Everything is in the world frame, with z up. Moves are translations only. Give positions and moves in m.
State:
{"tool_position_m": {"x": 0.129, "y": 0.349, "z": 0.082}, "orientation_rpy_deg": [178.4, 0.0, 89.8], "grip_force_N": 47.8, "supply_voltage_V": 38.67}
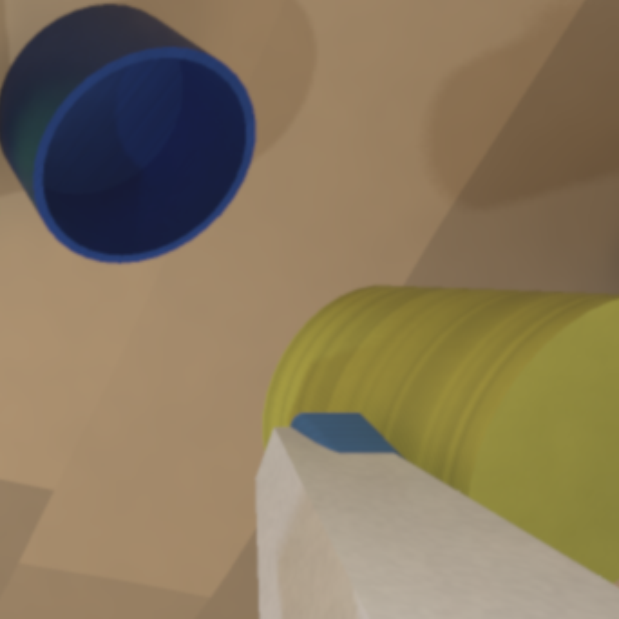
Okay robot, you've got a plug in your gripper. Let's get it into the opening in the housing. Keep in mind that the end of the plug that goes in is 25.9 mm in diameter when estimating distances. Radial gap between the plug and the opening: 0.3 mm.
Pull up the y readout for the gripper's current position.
0.349
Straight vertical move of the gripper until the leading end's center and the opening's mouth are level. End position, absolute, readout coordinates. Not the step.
{"x": 0.129, "y": 0.349, "z": 0.041}
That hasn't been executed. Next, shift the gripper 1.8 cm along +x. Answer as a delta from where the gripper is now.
{"x": 0.018, "y": 0.000, "z": 0.000}
